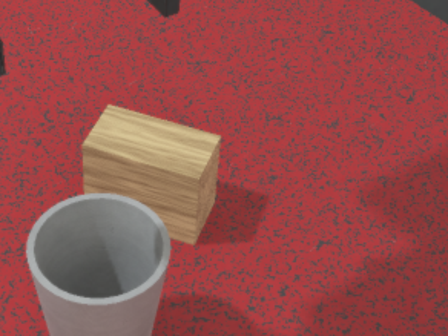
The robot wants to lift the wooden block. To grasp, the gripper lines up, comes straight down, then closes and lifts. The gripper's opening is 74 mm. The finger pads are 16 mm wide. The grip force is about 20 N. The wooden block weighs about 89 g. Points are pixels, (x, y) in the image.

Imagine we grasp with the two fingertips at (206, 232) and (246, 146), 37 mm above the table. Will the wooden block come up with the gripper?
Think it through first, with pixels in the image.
Way in: clear.
Between the pads: nothing. They close 4 mm to the side of it.
Answer: No.
